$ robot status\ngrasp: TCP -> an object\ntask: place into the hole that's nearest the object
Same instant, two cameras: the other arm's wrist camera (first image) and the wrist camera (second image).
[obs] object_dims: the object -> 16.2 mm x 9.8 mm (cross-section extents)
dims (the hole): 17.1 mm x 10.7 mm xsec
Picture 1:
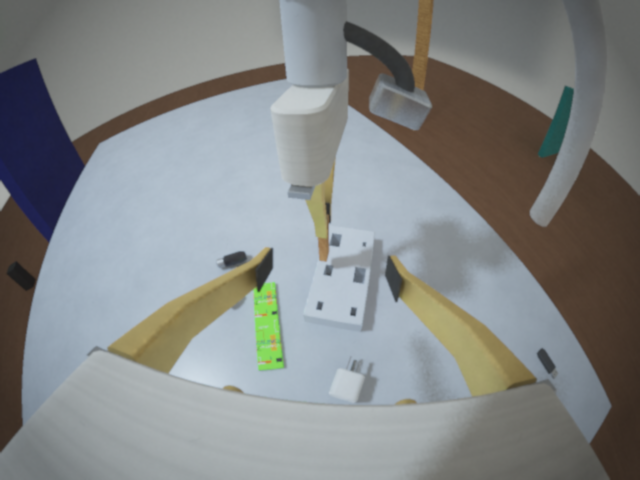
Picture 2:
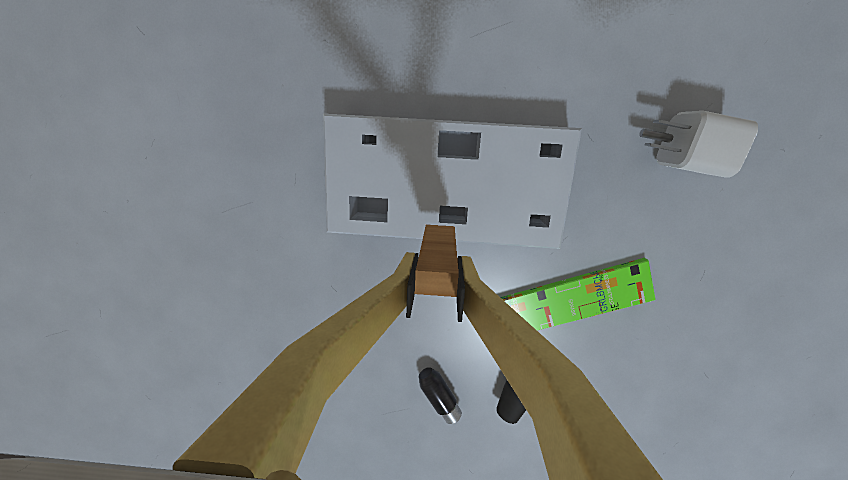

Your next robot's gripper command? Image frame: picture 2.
Move the object 8 mm right and 6 mm up in the image. Then slide it straight in.
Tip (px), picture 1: [324, 256]
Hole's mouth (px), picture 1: [328, 270]
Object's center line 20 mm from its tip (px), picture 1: [323, 246]
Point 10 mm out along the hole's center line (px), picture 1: [328, 266]
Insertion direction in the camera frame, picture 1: [0.04, 0.63, 0.77]
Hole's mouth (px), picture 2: [453, 215]
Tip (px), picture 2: [439, 233]
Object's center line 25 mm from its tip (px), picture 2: [438, 247]
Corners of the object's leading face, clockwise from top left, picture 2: [425, 224], [454, 226], [453, 242], [424, 241]
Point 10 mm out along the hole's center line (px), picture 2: [453, 219]
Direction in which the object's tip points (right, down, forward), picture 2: [0.06, -0.30, 0.95]
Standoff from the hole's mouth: 19 mm
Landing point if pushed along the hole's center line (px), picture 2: [440, 224]
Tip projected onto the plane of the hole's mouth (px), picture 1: [324, 264]
